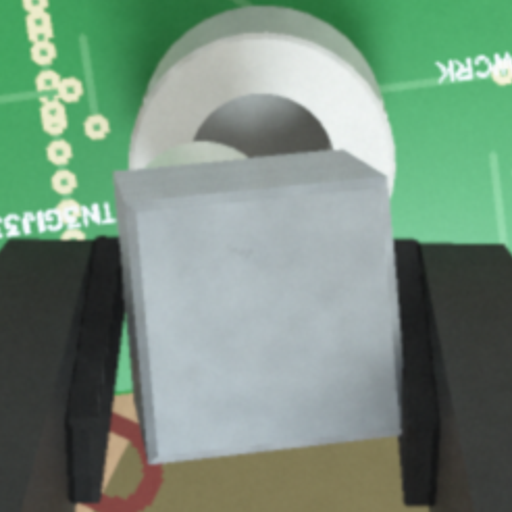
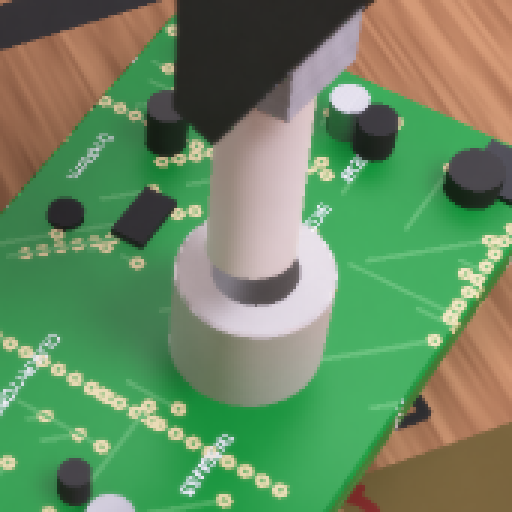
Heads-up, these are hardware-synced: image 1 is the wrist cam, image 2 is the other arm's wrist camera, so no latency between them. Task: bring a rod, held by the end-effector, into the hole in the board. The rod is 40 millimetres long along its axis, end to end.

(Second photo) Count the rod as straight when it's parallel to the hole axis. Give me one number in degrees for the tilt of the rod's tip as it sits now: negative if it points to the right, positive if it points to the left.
-1.7°
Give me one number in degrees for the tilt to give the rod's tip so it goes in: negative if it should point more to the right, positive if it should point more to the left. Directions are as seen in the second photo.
+1.7°
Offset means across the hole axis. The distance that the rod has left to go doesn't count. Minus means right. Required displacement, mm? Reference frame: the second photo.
-0.8 mm
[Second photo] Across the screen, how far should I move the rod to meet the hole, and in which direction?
0.8 mm to the right
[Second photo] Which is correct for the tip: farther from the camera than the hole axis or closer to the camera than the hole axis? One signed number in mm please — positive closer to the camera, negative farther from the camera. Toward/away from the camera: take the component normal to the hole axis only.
4.4
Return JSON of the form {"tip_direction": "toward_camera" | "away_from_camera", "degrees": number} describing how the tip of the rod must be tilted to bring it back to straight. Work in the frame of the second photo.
{"tip_direction": "away_from_camera", "degrees": 9.6}
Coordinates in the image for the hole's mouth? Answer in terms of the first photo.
[262, 165]
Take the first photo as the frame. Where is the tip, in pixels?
[201, 217]
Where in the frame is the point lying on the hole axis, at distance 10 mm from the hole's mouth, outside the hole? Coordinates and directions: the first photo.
[260, 197]
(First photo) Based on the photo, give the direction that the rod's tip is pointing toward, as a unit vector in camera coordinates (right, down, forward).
[-0.13, -0.06, 0.99]
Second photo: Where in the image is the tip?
[251, 248]
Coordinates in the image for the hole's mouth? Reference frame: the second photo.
[255, 270]
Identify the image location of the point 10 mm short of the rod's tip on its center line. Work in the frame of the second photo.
[258, 180]
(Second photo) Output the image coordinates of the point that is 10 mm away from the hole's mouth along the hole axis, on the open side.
[263, 216]
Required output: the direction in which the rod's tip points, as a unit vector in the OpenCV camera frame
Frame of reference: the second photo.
[0.05, 0.65, 0.76]
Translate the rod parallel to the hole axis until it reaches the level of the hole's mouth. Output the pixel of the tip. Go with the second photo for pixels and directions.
[244, 298]
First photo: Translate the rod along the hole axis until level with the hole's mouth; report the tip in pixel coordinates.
[205, 187]
